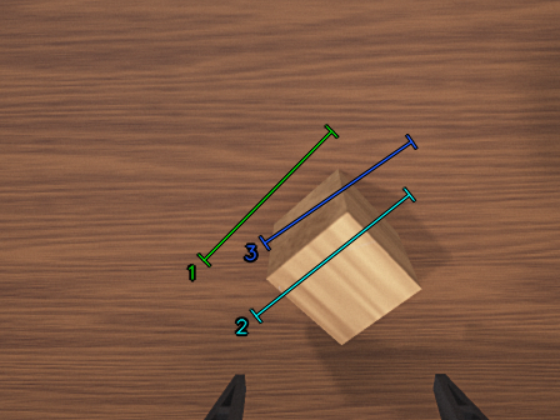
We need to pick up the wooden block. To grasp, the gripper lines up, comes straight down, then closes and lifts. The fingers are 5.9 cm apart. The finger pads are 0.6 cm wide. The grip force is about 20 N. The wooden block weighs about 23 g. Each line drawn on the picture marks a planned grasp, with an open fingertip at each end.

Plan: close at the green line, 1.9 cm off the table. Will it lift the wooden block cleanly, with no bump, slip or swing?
No
